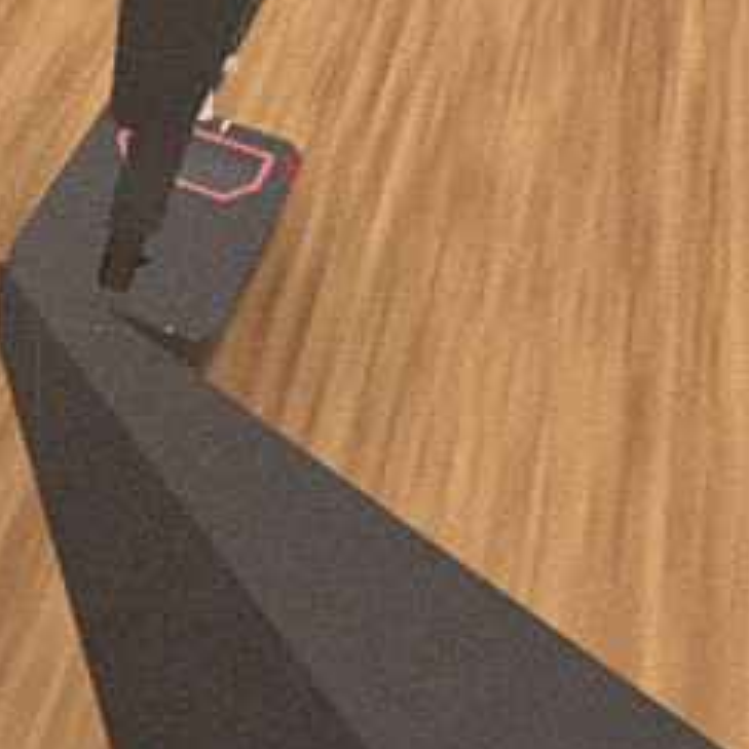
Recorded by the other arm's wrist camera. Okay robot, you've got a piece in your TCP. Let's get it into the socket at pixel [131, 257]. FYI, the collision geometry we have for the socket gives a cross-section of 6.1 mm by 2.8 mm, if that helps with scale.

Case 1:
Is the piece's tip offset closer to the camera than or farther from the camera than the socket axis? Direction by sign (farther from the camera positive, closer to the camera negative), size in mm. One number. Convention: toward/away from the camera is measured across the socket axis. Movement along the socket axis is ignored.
-10
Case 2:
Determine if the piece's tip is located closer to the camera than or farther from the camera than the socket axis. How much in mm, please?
Closer, 10 mm
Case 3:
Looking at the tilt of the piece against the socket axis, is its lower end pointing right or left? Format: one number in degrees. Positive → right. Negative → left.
-2
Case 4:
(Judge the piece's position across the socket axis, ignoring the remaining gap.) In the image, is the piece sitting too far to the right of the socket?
No
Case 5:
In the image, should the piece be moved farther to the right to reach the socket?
Yes
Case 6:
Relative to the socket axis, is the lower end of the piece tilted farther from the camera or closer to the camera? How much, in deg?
Closer, 7°
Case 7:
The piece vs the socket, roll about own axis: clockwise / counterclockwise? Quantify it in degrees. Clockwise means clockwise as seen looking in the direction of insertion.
Can't tell exactly from this view: probably between 11° counterclockwise and 42° counterclockwise. I'd look again from closer, or from another side.
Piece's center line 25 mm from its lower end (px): [155, 152]
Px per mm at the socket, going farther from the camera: 4.4
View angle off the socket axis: 45°
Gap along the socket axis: 3 mm
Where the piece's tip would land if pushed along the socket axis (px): [109, 300]
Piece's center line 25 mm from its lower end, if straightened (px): [144, 164]
